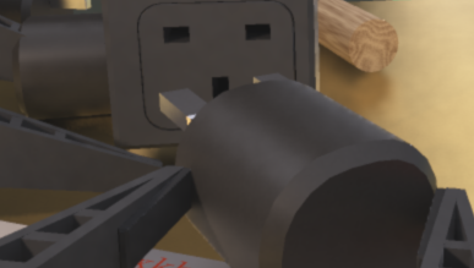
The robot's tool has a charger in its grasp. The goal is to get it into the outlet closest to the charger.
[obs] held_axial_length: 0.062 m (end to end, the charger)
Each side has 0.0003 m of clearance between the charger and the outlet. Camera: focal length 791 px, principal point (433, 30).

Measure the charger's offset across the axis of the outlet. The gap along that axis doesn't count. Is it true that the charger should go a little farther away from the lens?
No
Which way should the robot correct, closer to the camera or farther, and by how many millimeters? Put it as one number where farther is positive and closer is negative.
-2 mm
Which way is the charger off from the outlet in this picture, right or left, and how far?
Right, 4 mm
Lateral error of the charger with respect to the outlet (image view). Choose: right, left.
Right
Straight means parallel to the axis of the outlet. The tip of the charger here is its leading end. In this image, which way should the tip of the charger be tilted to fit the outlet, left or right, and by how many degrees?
Right, 26 degrees
